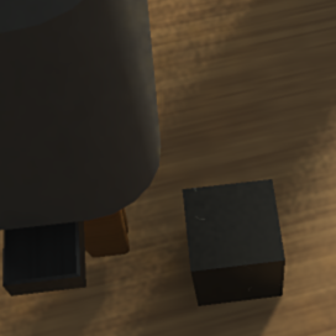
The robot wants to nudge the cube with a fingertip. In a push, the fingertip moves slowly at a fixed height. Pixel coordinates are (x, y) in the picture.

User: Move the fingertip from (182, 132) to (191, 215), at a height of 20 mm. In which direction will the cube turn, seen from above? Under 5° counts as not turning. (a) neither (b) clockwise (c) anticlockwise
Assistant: c
